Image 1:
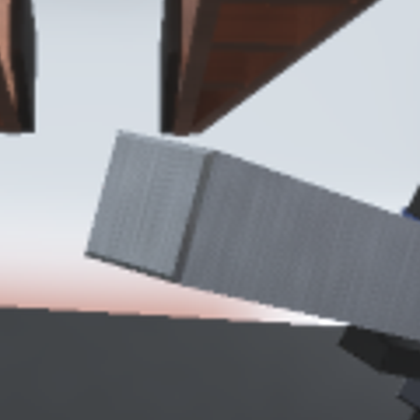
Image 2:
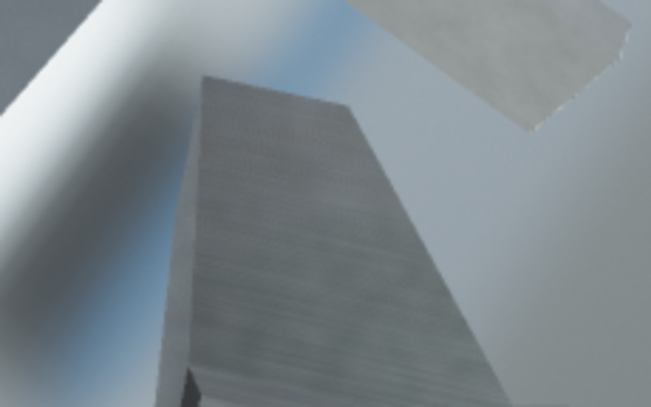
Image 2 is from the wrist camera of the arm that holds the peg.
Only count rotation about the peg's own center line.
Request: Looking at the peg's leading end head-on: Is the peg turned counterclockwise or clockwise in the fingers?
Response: counterclockwise
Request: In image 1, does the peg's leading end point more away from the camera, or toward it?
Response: toward
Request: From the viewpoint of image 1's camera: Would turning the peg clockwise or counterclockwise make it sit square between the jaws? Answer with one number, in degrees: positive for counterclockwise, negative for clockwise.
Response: -13
